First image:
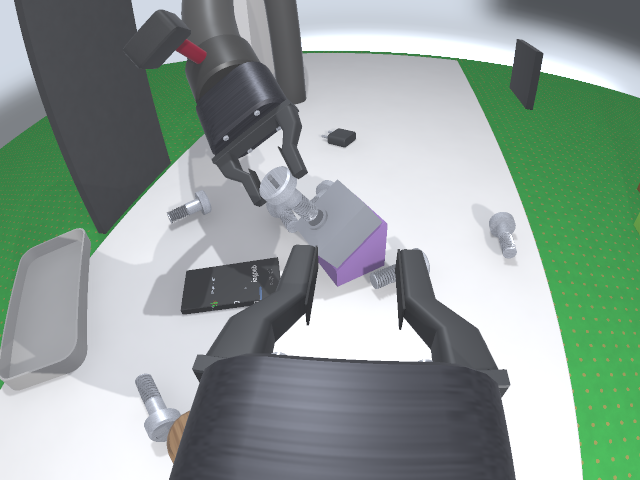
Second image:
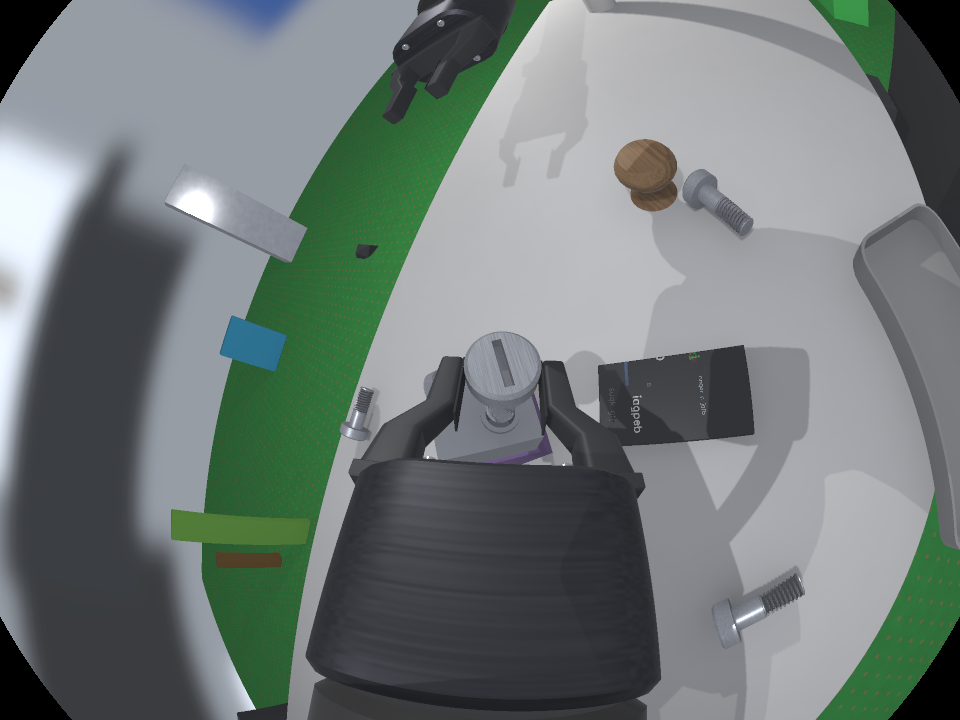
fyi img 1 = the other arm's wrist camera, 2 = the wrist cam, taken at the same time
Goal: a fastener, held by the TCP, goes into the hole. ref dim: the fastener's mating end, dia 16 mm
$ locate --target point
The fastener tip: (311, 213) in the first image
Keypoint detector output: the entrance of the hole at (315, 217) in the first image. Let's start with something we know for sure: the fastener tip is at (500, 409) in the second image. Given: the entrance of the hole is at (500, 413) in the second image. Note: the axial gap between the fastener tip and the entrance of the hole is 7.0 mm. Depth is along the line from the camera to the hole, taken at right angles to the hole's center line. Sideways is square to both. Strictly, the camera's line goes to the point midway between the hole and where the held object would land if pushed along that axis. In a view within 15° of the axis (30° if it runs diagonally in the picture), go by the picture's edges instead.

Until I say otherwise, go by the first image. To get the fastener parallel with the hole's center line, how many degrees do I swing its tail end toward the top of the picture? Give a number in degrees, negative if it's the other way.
-1.1
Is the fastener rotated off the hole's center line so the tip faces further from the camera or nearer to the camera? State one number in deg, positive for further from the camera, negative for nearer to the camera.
0.5
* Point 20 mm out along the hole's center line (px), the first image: (302, 206)
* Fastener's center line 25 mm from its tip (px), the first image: (294, 199)
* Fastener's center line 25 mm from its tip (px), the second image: (501, 390)
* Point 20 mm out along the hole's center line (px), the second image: (501, 400)
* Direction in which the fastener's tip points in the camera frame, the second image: [0.04, 0.47, 0.88]
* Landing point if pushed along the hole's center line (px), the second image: (500, 413)
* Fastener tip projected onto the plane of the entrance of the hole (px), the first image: (315, 217)
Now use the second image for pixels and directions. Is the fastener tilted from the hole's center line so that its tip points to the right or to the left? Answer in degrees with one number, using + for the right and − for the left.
1.2
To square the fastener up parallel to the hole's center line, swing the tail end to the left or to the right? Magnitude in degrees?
Right, 1.2°
